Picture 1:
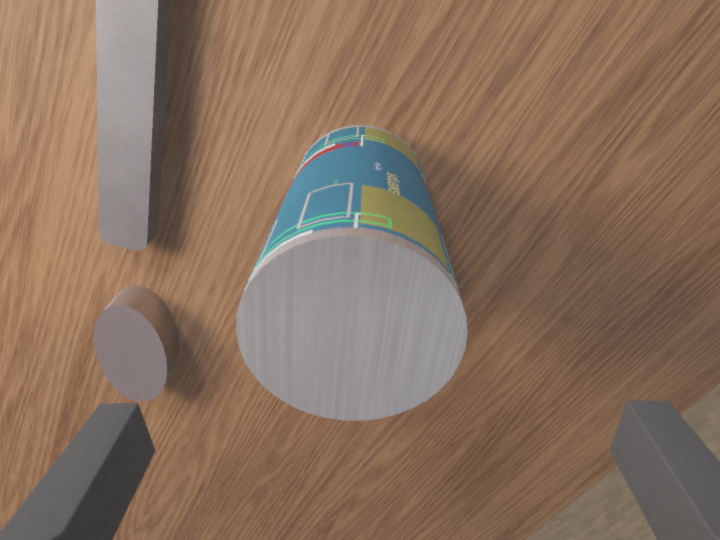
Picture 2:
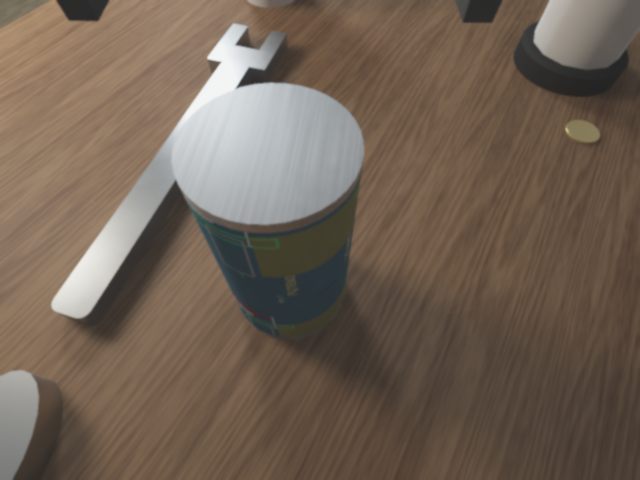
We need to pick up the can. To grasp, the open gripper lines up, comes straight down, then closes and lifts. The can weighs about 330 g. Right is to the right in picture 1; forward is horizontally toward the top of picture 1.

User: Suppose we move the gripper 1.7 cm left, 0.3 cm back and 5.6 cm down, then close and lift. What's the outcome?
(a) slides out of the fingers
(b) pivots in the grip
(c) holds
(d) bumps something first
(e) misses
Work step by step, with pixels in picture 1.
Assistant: Open fingertips: (169, 292) and (473, 288)
Their height above the table: 10.7 cm
Way in: clear.
The fingers overlap it by 1.5 cm from their tips.
Width at the pads: 6.6 cm
Once gripped, the pads press on it head-on.
Weight: about 330 g
Center of mass: (357, 243), 0.7 cm horizontally from the middle of where it's gripped
The pads can hold that.
Answer: c

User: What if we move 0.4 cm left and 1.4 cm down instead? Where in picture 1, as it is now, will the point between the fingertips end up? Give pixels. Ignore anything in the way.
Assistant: (358, 377)

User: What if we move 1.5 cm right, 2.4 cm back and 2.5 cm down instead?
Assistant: (429, 419)

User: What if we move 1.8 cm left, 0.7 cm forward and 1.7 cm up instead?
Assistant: (272, 478)
